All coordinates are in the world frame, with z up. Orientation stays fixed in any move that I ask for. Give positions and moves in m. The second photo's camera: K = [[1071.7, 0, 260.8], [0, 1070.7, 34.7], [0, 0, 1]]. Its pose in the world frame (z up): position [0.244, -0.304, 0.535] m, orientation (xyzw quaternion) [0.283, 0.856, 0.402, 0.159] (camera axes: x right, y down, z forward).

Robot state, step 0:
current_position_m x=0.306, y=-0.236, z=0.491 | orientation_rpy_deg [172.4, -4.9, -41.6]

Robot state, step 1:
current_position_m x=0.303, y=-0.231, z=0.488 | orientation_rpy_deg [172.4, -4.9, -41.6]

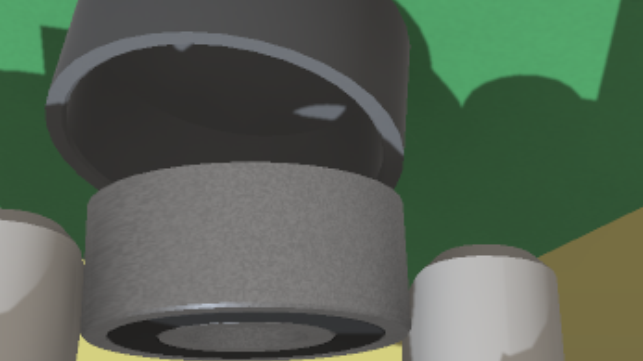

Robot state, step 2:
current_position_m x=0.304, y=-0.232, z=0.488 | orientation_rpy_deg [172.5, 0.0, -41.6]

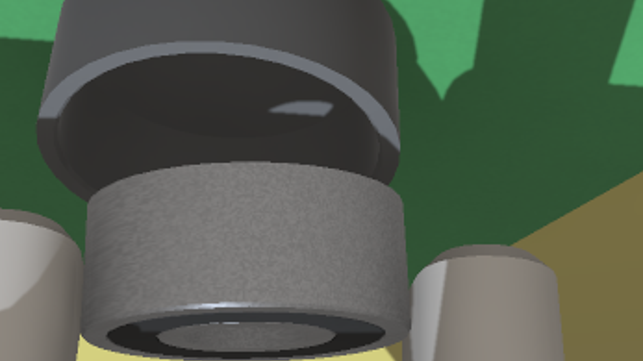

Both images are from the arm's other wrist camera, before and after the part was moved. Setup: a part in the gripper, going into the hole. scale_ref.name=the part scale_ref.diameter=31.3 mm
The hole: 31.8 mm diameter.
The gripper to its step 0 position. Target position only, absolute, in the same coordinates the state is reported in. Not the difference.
x=0.306, y=-0.236, z=0.491

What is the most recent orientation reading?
[172.5, 0.0, -41.6]

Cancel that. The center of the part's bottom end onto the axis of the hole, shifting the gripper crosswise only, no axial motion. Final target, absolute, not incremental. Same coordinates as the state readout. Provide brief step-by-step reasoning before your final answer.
Now at x=0.304, y=-0.232, z=0.488
Move by x=0.000, y=-0.005, z=0.000
x: 0.304 + 0.000 = 0.304
y: -0.232 - 0.005 = -0.237
z: 0.488 + 0.000 = 0.488
Answer: x=0.304, y=-0.237, z=0.488
